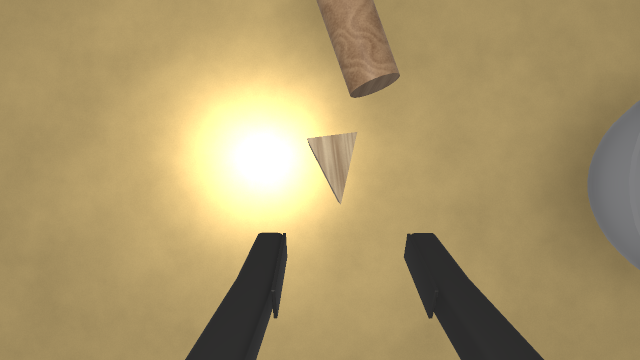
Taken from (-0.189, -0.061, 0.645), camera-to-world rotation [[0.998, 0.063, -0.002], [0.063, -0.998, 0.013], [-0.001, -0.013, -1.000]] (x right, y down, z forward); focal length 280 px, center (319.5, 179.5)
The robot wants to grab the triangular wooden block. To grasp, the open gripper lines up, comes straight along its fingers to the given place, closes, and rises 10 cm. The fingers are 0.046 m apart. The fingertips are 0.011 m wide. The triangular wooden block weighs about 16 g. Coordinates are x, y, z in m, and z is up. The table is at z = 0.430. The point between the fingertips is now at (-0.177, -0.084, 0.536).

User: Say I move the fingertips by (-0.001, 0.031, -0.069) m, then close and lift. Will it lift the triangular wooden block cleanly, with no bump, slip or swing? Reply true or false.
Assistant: false

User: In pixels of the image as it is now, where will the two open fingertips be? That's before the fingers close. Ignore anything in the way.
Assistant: (301, 172) and (373, 172)

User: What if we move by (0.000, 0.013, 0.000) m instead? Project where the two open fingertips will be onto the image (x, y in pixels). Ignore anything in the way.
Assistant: (288, 211) and (407, 212)

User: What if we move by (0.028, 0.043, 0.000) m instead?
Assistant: (364, 139) and (482, 139)

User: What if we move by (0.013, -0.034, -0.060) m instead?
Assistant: (316, 280) and (393, 281)

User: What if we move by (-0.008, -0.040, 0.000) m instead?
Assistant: (260, 346) and (379, 347)
